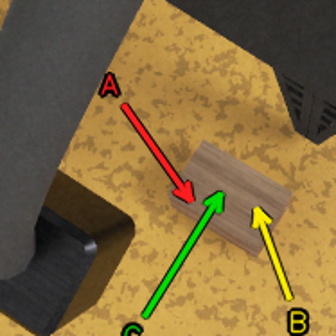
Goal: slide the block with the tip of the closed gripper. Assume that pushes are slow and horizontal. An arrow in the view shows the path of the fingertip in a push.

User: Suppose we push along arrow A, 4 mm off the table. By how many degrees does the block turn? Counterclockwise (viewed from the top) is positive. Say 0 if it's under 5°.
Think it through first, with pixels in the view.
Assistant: The push goes from (124, 106) to (190, 199).
In the view, it goes mostly down.
The center of mass is at (230, 199).
The push's line passes left of the center of mass.
Pushing down, left of the center of mass, turns it counterclockwise.
Answer: 10
